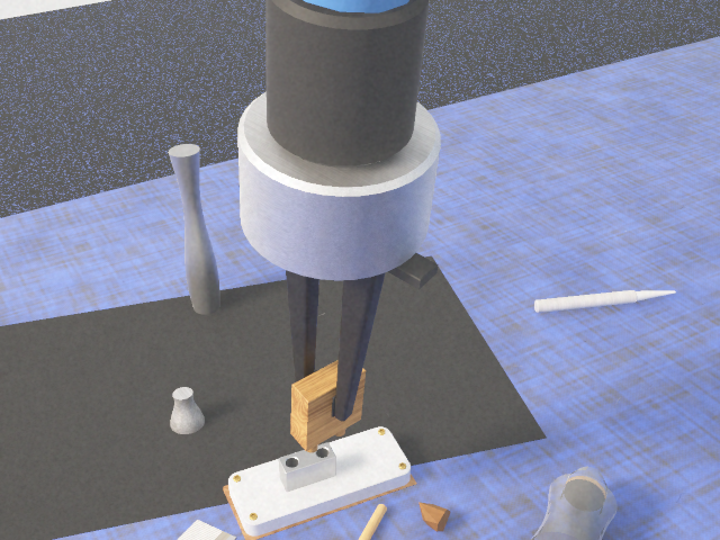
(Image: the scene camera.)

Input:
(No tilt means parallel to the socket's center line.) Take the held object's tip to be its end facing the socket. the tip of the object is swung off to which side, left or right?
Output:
left

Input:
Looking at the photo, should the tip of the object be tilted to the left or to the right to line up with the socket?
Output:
To the right.

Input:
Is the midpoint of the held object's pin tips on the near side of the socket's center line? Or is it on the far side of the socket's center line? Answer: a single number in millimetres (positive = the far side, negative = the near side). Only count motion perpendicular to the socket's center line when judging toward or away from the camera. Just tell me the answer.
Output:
-11.5

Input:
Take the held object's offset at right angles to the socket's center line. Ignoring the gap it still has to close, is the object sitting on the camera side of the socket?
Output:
Yes

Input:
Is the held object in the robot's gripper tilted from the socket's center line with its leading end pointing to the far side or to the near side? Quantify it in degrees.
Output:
6° to the far side

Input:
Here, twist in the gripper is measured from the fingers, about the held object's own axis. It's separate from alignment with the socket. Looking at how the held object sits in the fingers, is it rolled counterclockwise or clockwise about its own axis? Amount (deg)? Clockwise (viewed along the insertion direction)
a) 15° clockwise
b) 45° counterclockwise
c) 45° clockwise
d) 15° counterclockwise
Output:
a

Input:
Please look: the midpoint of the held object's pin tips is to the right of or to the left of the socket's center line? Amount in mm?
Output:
10.4 mm right

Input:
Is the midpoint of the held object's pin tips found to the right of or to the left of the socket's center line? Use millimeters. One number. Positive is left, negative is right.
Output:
-10.4

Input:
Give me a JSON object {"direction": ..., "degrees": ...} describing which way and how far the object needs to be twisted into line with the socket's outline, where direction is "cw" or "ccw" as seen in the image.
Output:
{"direction": "cw", "degrees": 14}

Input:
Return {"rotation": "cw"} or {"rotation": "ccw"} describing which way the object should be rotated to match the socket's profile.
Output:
{"rotation": "cw"}
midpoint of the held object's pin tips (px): (325, 439)
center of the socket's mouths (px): (307, 457)
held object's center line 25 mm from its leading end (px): (327, 412)
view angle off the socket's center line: 41°
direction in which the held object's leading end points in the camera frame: [-0.06, 0.72, 0.69]
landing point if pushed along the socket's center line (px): (325, 472)
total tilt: 6°
